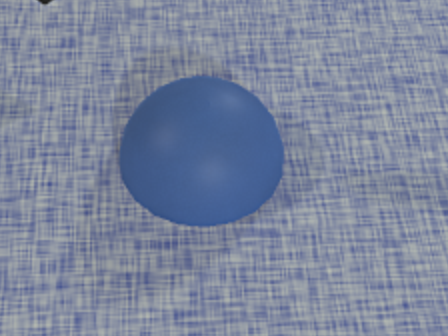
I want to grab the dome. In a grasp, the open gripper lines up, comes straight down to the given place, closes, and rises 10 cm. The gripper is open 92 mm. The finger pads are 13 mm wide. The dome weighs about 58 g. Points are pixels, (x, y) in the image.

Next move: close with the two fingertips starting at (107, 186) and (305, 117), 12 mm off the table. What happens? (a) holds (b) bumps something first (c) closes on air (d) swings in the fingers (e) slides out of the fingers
a
